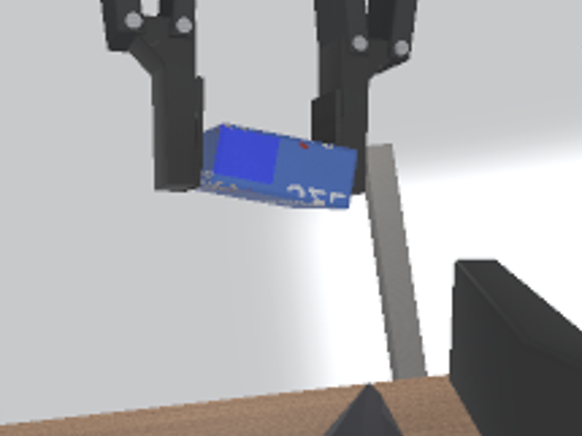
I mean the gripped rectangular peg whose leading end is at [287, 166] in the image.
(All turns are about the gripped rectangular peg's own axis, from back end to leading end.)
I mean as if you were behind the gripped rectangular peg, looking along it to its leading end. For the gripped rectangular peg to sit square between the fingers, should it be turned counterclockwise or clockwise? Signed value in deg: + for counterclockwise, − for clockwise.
-8
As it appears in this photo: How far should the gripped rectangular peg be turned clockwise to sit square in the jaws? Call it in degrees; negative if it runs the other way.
-8
